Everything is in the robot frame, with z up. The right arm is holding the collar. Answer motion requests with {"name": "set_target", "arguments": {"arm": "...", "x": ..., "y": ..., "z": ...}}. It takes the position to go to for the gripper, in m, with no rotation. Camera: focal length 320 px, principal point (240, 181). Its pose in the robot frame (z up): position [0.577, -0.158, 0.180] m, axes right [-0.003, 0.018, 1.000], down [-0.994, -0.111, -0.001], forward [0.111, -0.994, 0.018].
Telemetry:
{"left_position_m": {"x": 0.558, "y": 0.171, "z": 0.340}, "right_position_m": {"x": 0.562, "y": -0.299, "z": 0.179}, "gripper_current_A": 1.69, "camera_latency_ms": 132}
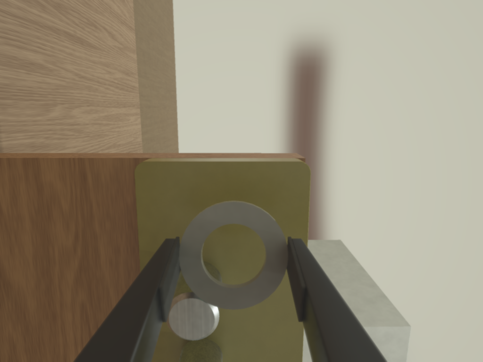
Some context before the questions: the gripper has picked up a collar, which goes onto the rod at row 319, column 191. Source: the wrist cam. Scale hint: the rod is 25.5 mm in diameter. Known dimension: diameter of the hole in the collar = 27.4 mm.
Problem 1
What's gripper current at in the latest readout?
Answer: 1.69 A
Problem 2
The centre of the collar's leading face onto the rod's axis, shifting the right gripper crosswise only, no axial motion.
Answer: {"name": "set_target", "arguments": {"arm": "right", "x": 0.529, "y": -0.309, "z": 0.159}}
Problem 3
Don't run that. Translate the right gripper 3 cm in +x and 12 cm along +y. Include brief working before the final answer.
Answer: Now at {"x": 0.562, "y": -0.299, "z": 0.179}
Move by {"x": 0.030, "y": 0.120, "z": 0.000}
x: 0.562 + 0.030 = 0.592
y: -0.299 + 0.120 = -0.179
z: 0.179 + 0.000 = 0.179
So: {"name": "set_target", "arguments": {"arm": "right", "x": 0.592, "y": -0.179, "z": 0.179}}
